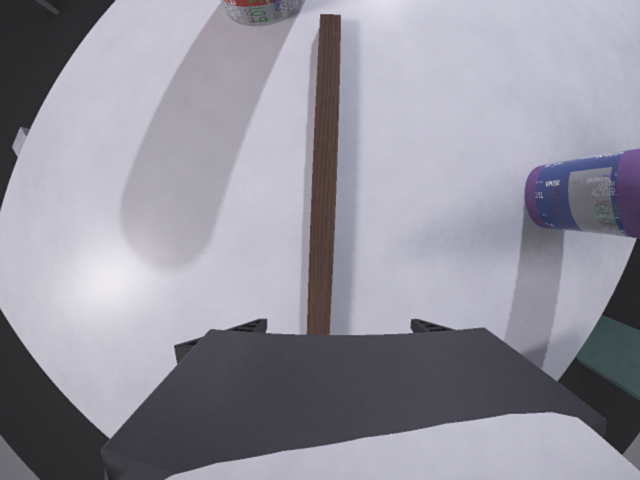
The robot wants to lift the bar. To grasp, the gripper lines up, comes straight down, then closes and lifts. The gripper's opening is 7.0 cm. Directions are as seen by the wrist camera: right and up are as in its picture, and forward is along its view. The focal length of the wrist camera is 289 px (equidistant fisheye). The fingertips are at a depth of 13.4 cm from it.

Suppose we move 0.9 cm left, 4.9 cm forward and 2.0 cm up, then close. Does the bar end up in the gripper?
No

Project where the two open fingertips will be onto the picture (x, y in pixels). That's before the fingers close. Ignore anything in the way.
[266, 271] and [375, 273]
